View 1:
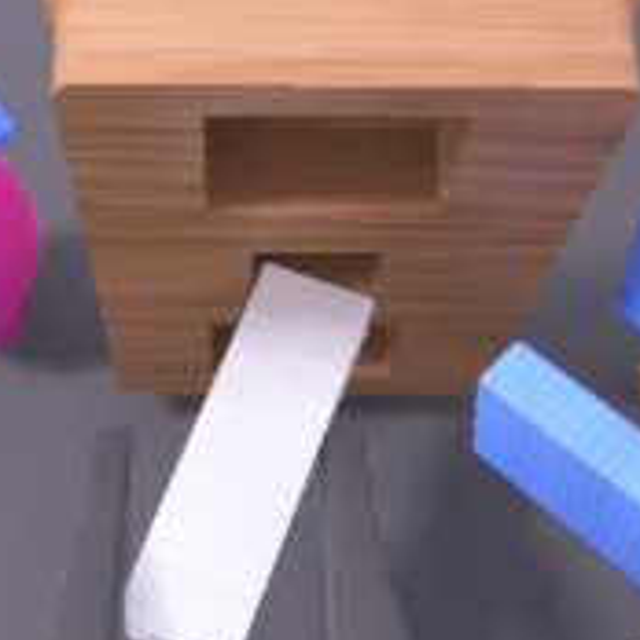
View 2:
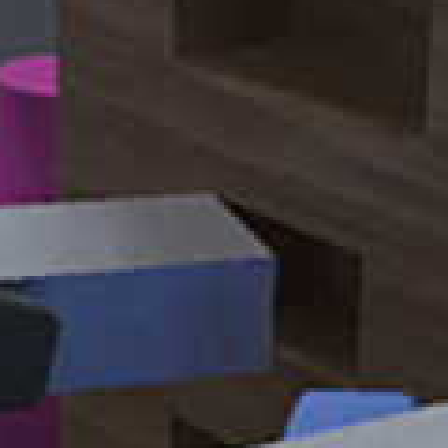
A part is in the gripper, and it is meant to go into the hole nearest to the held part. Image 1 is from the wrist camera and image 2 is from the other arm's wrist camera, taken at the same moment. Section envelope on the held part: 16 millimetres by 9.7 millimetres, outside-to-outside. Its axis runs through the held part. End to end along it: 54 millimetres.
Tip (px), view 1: [317, 297]
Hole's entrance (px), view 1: [314, 273]
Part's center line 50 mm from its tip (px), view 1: [185, 621]
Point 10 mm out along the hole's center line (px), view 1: [315, 335]
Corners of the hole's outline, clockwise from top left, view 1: [252, 252], [382, 252], [371, 292], [250, 292]
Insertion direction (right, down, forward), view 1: [0.00, -0.94, 0.33]
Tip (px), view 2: [240, 279]
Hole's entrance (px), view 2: [286, 292]
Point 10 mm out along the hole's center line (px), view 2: [192, 317]
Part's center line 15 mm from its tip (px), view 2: [59, 295]
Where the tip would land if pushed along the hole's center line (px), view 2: [288, 266]
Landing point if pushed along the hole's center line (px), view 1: [316, 265]

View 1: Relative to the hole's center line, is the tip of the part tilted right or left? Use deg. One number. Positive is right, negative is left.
21

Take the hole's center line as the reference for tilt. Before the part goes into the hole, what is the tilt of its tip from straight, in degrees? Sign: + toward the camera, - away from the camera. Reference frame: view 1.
-2°

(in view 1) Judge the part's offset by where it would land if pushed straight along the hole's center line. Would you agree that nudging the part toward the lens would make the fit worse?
Yes

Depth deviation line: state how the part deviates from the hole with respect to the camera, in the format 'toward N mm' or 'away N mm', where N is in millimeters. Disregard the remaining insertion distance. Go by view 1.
toward 2.3 mm
